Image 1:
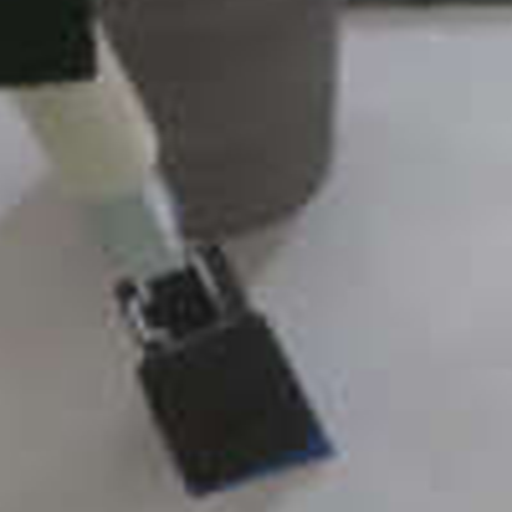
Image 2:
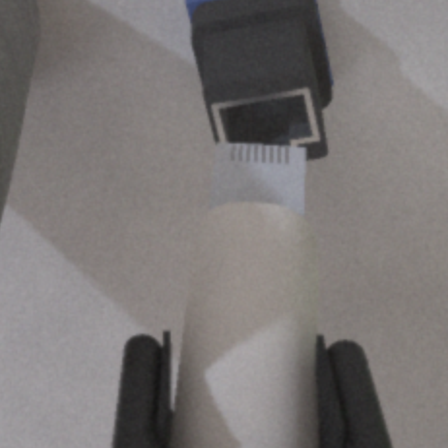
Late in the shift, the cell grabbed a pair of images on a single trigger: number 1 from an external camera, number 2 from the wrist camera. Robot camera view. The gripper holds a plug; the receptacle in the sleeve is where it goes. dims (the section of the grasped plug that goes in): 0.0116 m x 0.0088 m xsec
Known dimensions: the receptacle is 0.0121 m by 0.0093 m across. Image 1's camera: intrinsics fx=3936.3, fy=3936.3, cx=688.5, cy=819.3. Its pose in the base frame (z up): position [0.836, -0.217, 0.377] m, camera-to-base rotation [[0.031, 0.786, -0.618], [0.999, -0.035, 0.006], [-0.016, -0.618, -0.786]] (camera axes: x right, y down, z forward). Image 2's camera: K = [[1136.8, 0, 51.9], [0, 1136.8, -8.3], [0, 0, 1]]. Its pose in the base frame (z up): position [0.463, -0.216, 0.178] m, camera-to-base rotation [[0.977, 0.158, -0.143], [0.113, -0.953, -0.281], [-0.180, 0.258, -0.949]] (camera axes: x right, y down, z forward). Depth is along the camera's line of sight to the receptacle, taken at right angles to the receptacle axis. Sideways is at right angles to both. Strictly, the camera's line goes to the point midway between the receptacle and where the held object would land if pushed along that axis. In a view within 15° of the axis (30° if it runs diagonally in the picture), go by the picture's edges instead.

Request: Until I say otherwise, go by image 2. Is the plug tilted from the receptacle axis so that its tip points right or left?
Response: Right
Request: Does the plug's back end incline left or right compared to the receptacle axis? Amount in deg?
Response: 4° left
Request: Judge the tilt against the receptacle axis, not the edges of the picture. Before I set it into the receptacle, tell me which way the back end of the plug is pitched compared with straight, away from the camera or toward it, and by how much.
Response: Away from the camera by 4°
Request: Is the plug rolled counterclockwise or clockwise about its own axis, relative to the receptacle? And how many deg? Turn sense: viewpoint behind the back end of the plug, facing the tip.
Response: 12° clockwise
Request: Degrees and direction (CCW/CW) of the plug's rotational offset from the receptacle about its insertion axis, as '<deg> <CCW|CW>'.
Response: 12 CW
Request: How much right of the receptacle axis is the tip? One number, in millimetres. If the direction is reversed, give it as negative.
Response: -1.1
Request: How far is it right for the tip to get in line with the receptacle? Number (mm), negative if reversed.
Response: 1.1
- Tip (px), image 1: (156, 246)
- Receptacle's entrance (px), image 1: (183, 301)
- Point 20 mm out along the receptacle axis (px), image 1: (136, 194)
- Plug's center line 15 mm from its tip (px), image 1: (110, 161)
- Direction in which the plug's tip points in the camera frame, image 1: [0.27, 0.58, 0.77]
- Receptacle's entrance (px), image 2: (265, 122)
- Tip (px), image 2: (260, 163)
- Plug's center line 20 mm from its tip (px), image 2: (254, 267)
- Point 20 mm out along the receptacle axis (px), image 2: (271, 206)
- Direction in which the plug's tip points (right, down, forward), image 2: [0.19, -0.49, 0.85]
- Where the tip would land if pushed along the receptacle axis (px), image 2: (258, 125)
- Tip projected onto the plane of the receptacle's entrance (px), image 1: (178, 296)
